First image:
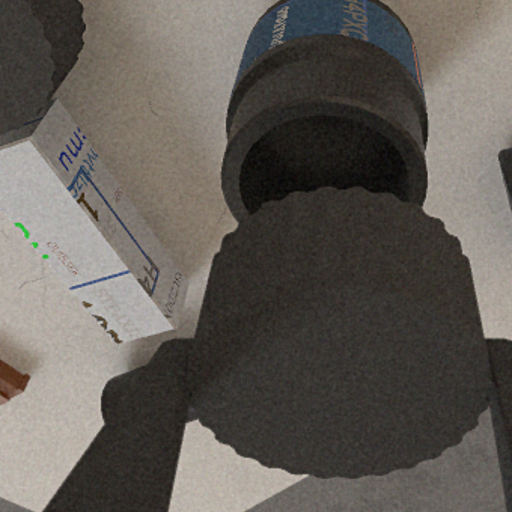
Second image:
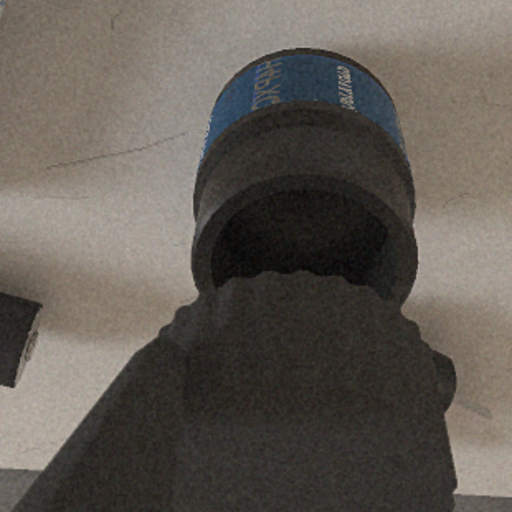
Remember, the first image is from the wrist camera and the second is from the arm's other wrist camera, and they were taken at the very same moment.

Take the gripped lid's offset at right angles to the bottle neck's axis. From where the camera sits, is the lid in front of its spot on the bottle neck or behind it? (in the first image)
behind
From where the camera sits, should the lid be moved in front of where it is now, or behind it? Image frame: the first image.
in front
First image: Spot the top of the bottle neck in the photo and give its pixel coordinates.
(324, 188)
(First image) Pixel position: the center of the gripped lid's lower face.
(341, 290)
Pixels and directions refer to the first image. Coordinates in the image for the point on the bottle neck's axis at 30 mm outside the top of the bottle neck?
(317, 313)
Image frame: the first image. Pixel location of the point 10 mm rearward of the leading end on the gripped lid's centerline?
(340, 338)
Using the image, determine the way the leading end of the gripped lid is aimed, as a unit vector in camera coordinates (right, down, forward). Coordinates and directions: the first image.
[0.00, -0.58, 0.81]
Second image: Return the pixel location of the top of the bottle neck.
(304, 269)
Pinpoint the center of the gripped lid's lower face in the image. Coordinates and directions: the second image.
(291, 384)
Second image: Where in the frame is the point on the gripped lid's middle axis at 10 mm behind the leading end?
(290, 437)
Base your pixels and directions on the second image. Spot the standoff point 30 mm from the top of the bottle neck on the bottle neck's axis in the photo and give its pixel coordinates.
(304, 406)
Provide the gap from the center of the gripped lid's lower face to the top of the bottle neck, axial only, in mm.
20 mm
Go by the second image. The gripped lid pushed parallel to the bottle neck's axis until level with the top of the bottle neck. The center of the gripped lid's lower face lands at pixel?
(292, 298)
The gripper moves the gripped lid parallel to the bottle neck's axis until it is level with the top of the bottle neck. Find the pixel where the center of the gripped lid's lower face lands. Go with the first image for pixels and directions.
(342, 211)
